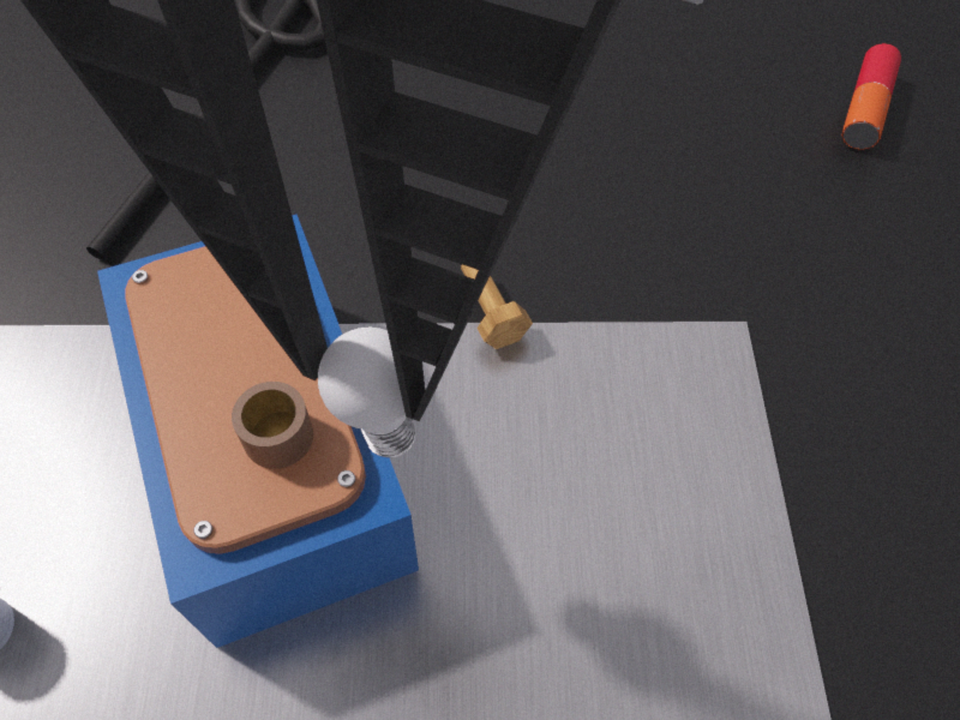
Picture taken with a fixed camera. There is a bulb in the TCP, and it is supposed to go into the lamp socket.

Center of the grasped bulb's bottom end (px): (391, 437)
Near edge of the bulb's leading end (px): (398, 456)
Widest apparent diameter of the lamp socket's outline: 56 px
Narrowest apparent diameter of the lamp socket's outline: 47 px
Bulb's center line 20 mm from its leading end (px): (374, 392)
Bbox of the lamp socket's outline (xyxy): [241, 389, 295, 437]
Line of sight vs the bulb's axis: 32°
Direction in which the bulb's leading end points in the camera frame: [0.10, 0.57, 0.82]
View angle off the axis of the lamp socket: 30°
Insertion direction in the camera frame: [-0.02, 0.52, 0.86]
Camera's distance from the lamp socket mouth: 21.8 cm

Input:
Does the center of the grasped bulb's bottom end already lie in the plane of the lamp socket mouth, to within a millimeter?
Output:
Yes
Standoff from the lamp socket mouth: 0.9 mm
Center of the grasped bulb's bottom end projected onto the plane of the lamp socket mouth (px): (392, 438)
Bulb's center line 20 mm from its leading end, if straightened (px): (385, 396)

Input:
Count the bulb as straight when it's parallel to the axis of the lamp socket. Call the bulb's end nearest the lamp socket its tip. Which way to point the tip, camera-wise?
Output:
Away from the camera.

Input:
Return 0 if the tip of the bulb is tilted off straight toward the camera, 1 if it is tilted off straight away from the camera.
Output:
0

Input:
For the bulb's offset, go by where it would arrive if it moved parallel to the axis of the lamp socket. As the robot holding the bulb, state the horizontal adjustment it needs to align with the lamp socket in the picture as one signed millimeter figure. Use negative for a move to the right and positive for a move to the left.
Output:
+26.5 mm

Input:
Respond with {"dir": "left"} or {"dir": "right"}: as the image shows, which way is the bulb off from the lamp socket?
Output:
{"dir": "right"}

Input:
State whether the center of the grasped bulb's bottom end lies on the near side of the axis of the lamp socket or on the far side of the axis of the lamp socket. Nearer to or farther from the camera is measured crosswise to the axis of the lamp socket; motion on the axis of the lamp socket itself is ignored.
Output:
Near side

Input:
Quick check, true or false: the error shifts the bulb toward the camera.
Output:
True

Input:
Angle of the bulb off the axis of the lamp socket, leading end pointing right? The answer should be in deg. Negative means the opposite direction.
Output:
5

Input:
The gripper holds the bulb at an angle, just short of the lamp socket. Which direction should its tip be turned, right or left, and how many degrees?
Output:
Left, 5 degrees
